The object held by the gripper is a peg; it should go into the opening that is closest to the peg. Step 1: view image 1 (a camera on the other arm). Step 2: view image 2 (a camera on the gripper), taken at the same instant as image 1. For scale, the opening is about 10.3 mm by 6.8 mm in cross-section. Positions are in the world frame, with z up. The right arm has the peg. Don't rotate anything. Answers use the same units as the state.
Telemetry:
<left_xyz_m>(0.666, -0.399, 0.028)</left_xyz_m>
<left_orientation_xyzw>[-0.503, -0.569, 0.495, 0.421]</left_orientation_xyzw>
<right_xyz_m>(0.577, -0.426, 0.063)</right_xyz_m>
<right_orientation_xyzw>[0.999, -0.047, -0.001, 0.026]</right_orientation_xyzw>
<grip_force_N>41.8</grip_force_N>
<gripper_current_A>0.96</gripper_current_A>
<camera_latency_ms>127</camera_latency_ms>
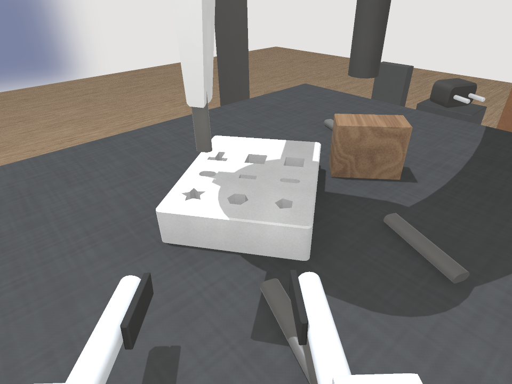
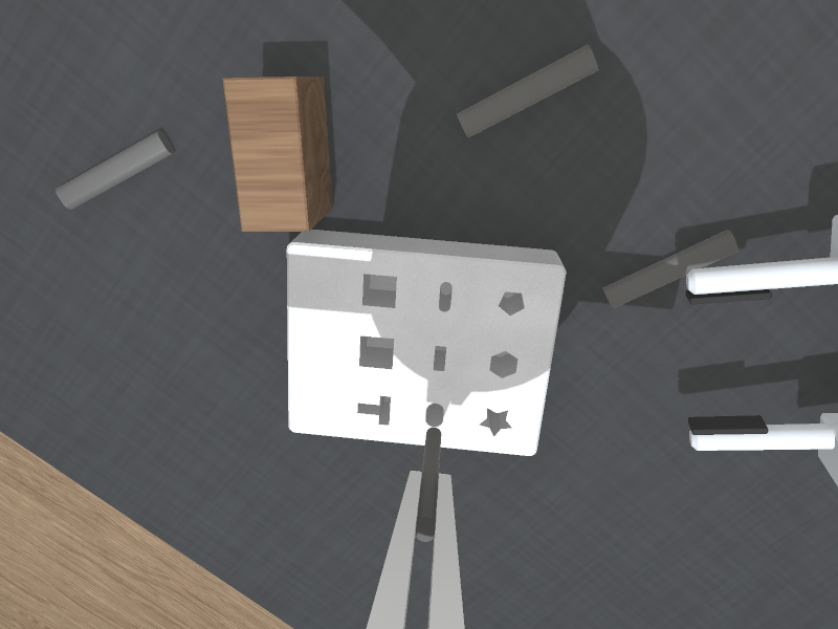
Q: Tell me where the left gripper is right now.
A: (0.666, -0.399, 0.028)
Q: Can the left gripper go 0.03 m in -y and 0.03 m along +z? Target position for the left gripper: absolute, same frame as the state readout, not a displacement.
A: (0.666, -0.429, 0.058)
